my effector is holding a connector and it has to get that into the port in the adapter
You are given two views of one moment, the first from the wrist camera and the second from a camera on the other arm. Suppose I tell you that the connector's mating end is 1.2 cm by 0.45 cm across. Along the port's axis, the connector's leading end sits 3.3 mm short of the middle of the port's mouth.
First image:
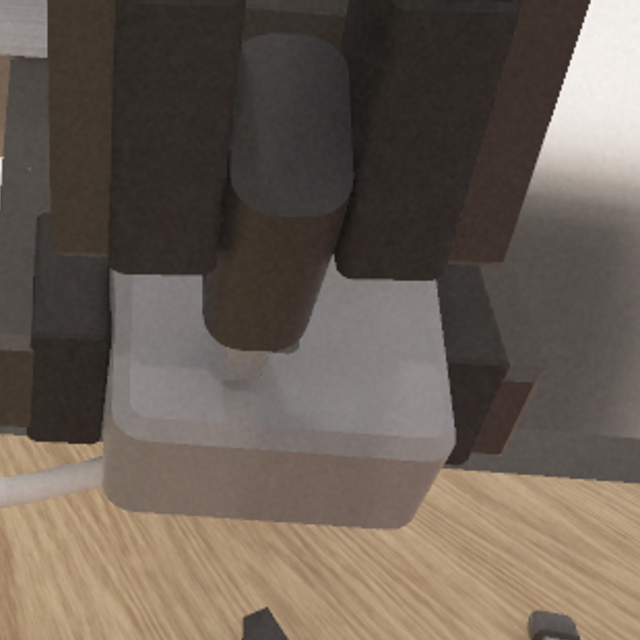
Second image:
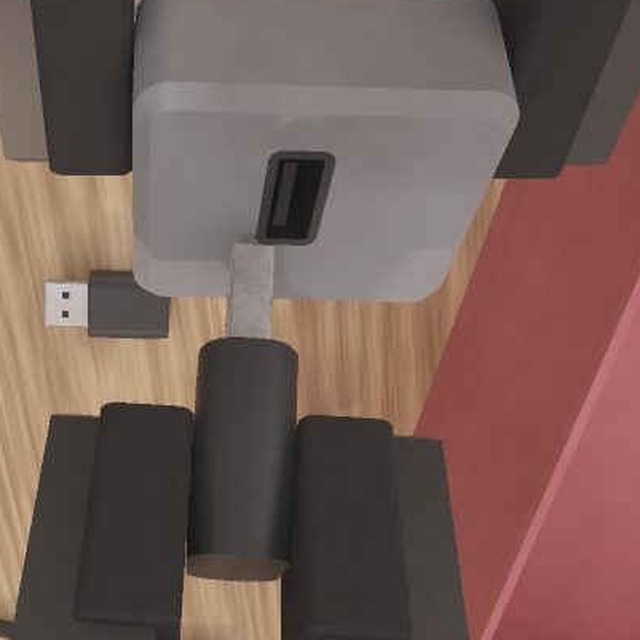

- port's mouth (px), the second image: (293,200)
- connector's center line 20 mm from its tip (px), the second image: (241,437)
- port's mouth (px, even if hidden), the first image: (267,303)
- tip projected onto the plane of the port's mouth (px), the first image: (234,351)
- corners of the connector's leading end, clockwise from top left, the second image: (233,241), (275,243), (264,292), (227,290)
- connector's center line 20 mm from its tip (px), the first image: (265,224)
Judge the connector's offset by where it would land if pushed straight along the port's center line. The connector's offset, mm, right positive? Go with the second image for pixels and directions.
-5 mm
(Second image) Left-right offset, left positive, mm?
5 mm
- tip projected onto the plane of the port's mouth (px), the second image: (249,245)
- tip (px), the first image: (239,331)
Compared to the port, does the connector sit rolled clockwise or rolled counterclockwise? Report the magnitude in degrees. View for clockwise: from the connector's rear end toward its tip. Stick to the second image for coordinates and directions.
1° counterclockwise
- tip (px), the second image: (250,268)
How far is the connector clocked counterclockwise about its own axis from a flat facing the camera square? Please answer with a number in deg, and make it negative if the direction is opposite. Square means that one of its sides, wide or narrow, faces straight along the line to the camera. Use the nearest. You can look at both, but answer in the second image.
-3
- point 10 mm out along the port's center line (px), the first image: (285,238)
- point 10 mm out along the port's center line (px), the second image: (298,275)
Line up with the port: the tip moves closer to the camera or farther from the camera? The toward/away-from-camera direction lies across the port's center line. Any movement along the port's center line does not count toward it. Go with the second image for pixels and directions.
closer
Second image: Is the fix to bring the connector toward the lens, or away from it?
Toward the lens, 7 mm.
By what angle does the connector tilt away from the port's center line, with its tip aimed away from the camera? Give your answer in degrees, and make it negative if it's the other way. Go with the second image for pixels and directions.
-11
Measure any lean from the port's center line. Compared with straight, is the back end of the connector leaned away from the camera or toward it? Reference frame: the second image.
Away from the camera
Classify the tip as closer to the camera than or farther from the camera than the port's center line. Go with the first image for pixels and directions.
closer
